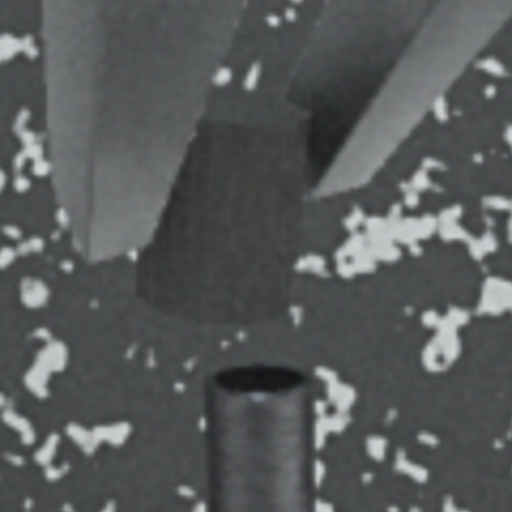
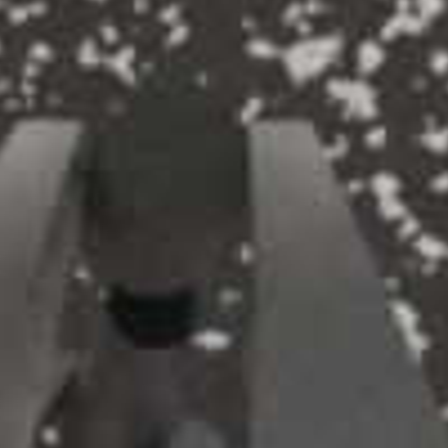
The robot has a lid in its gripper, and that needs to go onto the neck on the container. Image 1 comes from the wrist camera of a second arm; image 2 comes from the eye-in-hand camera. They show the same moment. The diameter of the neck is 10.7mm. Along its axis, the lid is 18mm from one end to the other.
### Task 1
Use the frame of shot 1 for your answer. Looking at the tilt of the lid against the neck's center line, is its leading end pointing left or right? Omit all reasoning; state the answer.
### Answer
Left
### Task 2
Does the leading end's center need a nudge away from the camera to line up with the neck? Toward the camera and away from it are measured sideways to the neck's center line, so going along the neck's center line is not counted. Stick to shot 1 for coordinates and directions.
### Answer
No
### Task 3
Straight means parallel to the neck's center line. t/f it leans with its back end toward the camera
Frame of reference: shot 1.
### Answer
true
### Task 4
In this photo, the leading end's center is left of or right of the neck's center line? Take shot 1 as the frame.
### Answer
Left
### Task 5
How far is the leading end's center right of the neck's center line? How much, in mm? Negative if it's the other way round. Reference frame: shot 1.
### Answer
-4.0
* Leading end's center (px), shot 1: [215, 296]
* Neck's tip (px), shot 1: [259, 378]
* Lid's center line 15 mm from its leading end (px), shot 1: [226, 135]
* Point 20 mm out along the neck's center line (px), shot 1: [256, 160]
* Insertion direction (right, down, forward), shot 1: [-0.01, 0.90, 0.44]
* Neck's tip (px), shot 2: [153, 307]
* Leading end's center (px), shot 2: [144, 228]
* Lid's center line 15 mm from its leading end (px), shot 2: [173, 167]
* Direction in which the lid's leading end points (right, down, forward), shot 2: [-0.24, 0.42, 0.88]
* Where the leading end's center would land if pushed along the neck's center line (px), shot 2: [135, 259]
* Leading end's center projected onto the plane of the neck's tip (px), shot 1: [216, 366]
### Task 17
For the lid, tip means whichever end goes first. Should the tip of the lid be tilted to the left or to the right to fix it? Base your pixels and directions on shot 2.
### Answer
The tip should be tilted to the right.
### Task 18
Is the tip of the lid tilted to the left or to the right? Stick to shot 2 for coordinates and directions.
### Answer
The tip is tilted to the left.
